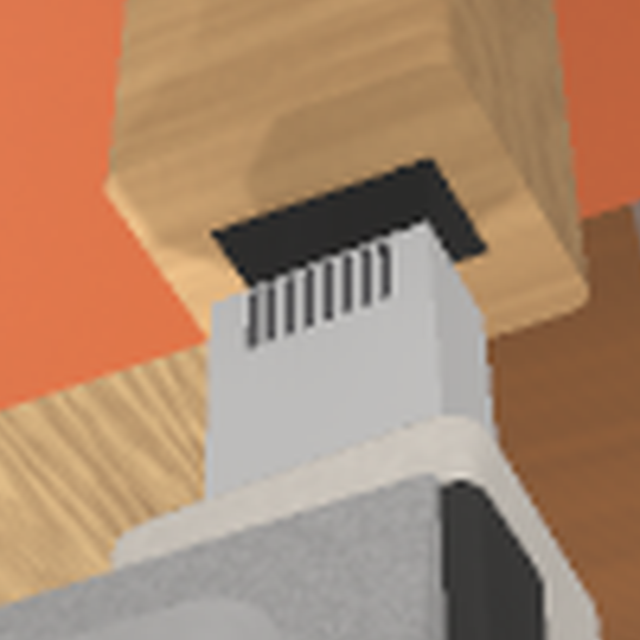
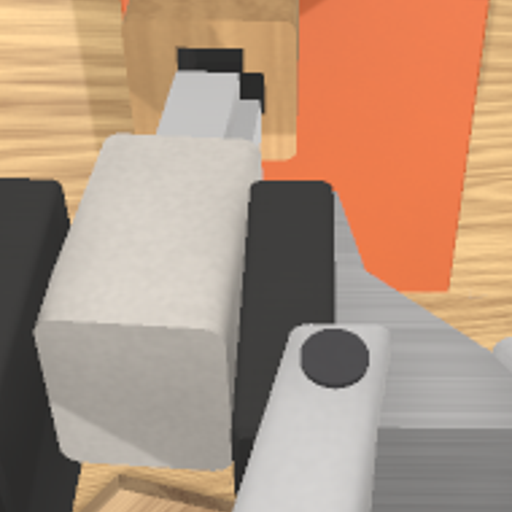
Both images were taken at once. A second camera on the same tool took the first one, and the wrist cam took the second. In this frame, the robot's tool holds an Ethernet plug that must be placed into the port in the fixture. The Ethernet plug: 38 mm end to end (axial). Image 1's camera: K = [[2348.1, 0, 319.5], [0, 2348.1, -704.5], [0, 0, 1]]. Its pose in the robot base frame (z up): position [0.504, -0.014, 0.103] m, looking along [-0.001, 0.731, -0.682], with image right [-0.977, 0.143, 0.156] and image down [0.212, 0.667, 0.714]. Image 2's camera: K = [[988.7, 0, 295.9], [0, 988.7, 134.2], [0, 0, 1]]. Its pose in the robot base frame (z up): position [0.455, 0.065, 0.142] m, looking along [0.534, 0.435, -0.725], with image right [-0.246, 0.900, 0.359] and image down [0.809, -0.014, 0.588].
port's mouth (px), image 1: [350, 242]
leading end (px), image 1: [347, 306]
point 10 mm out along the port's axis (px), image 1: [351, 414]
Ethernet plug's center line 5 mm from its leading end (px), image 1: [349, 388]
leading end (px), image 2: [210, 116]
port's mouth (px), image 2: [212, 93]
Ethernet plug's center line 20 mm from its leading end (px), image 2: [178, 240]
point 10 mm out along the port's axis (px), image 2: [204, 151]
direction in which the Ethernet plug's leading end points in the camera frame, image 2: [0.08, -0.59, 0.81]
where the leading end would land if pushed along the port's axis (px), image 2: [213, 95]
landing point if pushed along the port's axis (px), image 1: [346, 244]

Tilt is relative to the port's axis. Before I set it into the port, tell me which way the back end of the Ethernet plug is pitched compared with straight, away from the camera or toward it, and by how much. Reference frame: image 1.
Toward the camera by 4°

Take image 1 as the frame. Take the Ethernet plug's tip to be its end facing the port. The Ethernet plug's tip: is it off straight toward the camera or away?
Away, by 4°.

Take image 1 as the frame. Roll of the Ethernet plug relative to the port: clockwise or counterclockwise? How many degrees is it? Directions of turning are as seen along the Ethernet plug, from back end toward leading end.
0°

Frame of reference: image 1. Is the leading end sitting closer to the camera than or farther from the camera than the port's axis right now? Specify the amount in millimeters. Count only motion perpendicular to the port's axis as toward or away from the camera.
0.2 mm farther

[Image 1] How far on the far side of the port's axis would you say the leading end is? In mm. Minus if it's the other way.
0.2

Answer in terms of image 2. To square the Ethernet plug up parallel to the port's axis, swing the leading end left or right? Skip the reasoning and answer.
left
